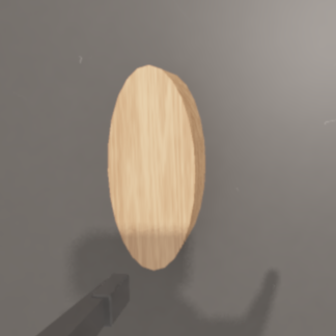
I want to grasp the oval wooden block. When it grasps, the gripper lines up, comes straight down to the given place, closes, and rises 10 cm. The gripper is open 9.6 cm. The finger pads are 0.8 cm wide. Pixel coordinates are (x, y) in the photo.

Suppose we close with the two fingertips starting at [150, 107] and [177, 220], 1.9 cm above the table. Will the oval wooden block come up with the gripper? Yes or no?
No
